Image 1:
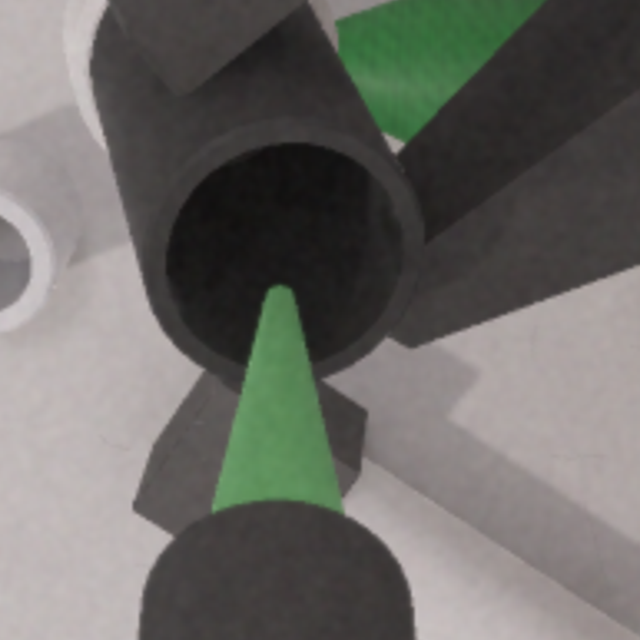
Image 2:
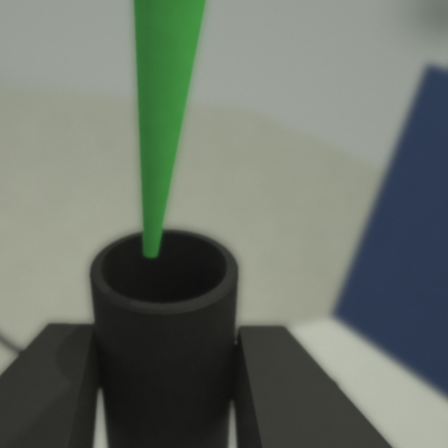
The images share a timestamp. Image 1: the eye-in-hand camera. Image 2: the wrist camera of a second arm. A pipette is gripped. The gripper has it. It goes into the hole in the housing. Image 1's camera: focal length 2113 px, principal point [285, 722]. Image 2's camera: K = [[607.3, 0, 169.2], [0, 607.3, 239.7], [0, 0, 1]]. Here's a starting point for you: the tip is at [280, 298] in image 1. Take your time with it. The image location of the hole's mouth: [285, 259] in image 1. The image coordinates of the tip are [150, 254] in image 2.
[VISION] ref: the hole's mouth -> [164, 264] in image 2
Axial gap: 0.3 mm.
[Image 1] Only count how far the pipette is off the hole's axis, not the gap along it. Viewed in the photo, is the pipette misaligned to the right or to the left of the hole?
Left

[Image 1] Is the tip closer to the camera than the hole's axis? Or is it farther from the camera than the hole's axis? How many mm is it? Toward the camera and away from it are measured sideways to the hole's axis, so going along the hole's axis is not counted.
Farther, 3 mm

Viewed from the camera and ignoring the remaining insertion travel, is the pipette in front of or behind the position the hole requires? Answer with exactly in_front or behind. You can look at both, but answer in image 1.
behind

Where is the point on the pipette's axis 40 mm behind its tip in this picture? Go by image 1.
[277, 605]

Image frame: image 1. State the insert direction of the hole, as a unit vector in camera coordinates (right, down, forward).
[-0.16, -0.58, 0.80]

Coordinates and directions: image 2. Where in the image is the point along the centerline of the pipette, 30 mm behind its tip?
[167, 29]

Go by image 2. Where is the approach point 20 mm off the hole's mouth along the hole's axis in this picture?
[160, 126]

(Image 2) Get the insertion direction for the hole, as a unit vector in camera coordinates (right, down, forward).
[0.01, 0.85, 0.52]

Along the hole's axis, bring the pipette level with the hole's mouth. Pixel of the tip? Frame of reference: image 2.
[150, 256]

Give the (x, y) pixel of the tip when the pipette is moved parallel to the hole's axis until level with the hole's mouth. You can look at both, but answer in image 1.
[279, 296]
